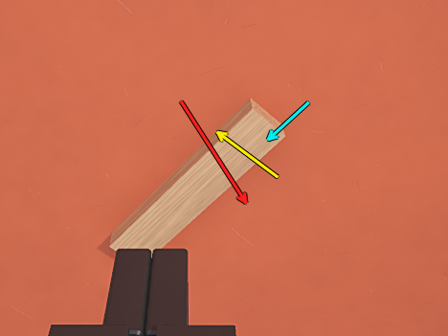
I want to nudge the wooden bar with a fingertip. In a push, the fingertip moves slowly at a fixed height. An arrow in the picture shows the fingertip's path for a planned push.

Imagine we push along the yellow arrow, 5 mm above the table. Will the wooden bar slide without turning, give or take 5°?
No
